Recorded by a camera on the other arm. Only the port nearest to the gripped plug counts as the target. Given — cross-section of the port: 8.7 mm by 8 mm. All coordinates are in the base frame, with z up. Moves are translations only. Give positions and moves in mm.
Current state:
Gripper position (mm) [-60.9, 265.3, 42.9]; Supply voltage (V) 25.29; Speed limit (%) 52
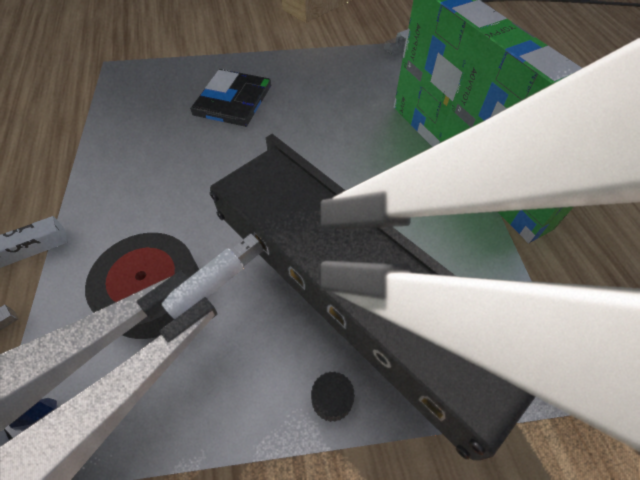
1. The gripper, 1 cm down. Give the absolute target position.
[-60.9, 265.3, 32.9]
